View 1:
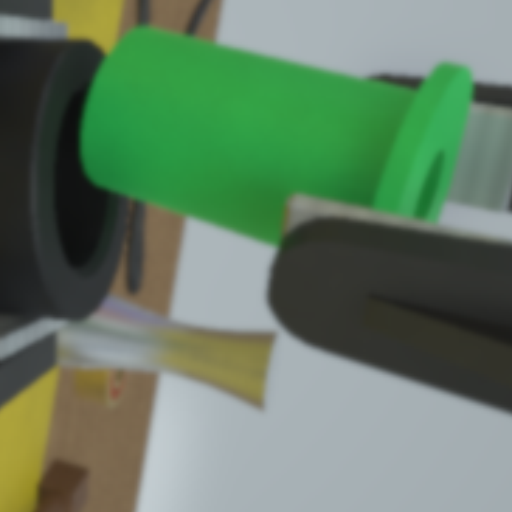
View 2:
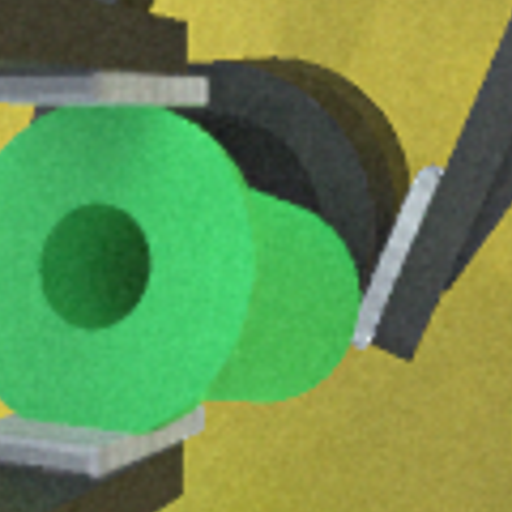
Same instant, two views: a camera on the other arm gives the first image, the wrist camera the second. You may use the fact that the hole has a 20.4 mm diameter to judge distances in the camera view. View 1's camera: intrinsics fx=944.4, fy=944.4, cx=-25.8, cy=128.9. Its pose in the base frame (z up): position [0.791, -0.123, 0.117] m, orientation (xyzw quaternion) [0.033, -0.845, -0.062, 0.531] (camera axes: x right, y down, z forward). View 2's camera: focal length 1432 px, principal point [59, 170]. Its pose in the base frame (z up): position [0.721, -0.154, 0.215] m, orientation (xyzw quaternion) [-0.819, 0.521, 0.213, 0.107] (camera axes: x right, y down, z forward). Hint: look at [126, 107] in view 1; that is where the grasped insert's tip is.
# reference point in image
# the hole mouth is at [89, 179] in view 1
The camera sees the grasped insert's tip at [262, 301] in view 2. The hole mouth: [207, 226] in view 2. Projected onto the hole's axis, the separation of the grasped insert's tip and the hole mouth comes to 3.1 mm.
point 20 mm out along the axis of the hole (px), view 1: [271, 184]
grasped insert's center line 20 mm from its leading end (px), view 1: [294, 157]
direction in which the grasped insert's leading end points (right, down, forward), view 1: [-0.79, -0.27, 0.55]
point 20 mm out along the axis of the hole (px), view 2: [150, 255]
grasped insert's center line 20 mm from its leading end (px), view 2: [170, 281]
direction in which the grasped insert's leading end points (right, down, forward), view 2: [0.50, 0.16, 0.85]
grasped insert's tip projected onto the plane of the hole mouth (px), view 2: [269, 295]
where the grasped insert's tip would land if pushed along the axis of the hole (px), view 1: [100, 107]
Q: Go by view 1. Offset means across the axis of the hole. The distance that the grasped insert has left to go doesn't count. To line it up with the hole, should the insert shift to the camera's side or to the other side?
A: the camera's side
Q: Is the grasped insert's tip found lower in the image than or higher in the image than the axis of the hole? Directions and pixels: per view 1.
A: higher
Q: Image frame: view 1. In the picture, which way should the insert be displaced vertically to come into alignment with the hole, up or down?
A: Down
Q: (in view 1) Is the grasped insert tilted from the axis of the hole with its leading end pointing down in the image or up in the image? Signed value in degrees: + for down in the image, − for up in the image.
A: -16
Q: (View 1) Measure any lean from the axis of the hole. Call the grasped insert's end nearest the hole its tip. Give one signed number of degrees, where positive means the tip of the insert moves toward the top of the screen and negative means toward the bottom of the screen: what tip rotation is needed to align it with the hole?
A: -16
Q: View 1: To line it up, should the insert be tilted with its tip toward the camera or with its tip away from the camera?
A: Tilt it 8° with its tip toward the camera.
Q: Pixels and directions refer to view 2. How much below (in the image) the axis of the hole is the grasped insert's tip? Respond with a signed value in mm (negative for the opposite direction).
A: 7
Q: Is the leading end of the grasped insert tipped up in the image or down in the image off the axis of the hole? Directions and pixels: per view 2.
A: down
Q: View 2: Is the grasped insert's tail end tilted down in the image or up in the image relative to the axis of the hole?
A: up
